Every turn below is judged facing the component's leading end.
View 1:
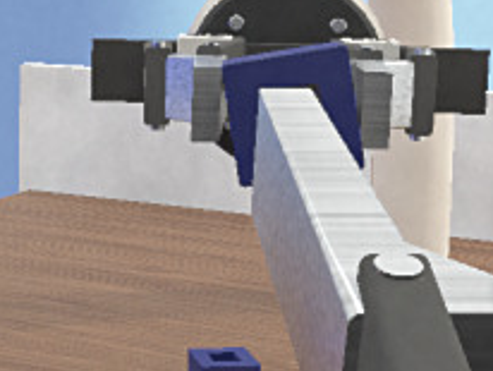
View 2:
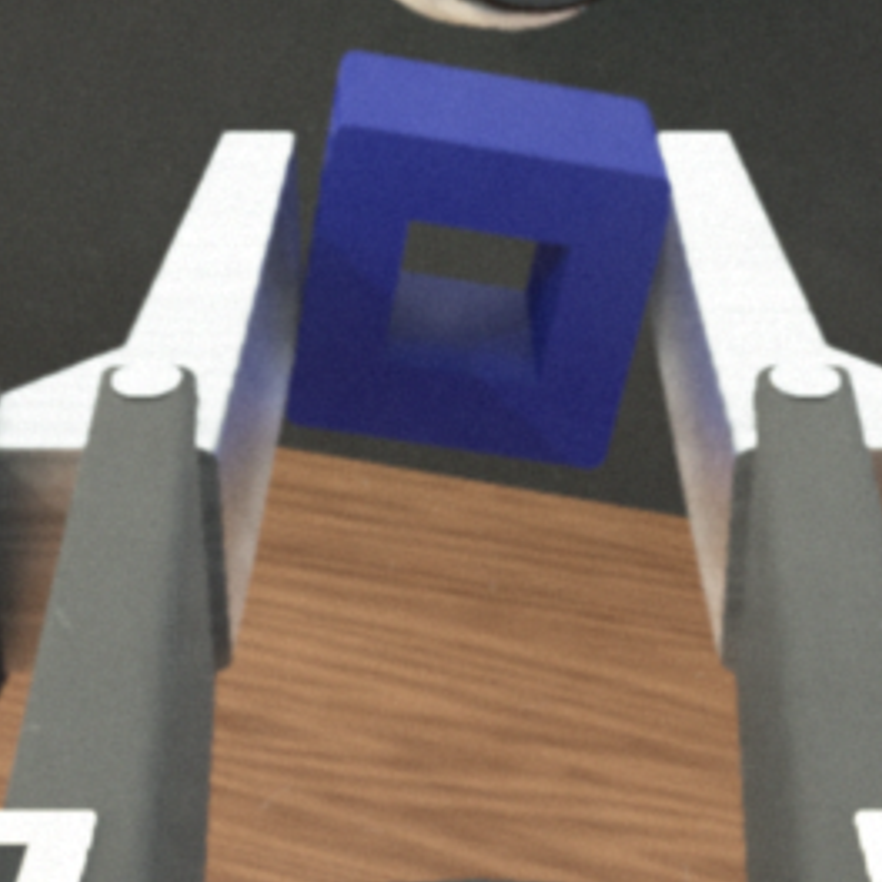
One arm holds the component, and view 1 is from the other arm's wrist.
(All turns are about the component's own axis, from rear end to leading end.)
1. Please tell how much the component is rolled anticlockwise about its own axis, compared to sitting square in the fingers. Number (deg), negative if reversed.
+11

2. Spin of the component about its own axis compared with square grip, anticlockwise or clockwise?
anticlockwise

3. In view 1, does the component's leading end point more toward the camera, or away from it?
toward
